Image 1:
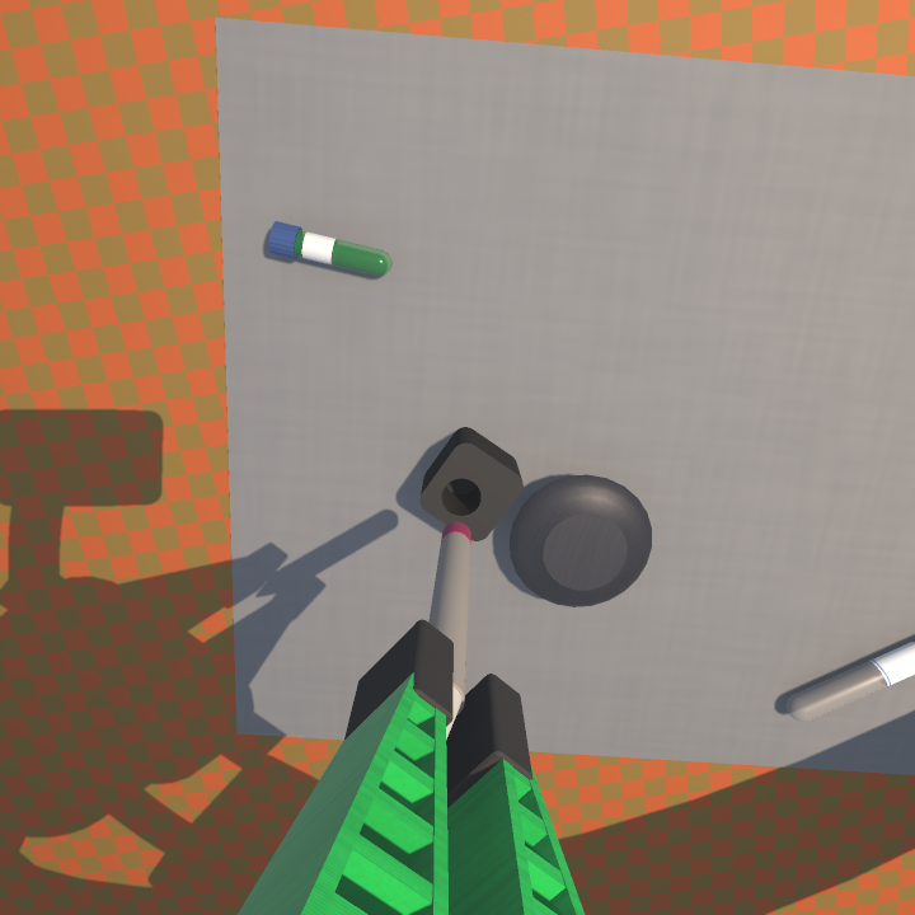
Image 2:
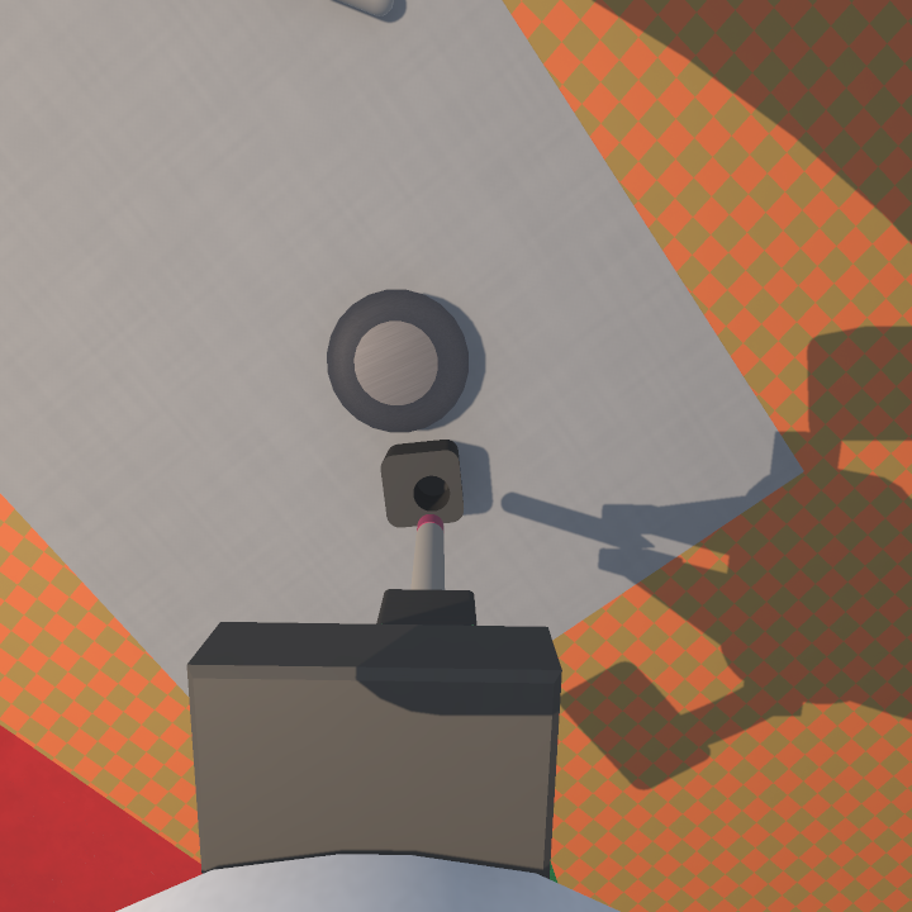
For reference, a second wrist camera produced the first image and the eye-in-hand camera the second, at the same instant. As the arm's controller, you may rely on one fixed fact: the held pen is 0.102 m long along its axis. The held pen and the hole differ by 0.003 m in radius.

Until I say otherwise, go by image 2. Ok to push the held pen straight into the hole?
Yes. It's lined up and straight, so slide it straight in.
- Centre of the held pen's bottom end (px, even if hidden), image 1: (456, 534)
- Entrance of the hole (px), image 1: (461, 497)
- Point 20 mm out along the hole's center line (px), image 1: (461, 516)
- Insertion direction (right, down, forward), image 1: [0.00, -0.28, 0.96]
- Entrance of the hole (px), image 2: (431, 493)
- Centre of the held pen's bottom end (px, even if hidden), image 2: (430, 525)
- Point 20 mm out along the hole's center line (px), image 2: (430, 507)
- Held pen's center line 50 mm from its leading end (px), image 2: (428, 585)
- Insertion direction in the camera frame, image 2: [-0.01, -0.20, 0.98]
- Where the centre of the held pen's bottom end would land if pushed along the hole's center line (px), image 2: (433, 497)
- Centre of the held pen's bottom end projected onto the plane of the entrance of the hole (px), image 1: (456, 495)
